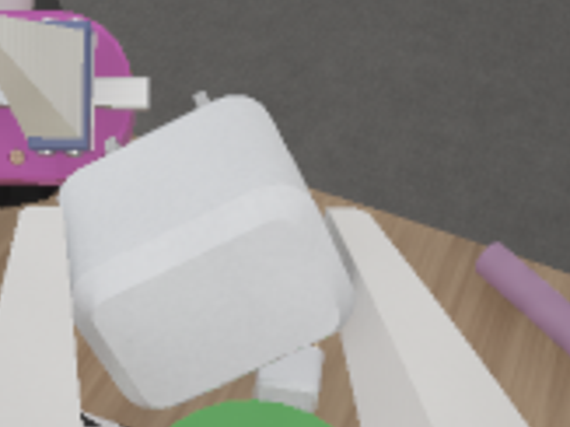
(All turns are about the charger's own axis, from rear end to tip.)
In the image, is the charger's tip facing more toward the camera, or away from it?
away
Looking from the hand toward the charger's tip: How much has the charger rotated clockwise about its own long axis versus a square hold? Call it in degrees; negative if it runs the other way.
-31
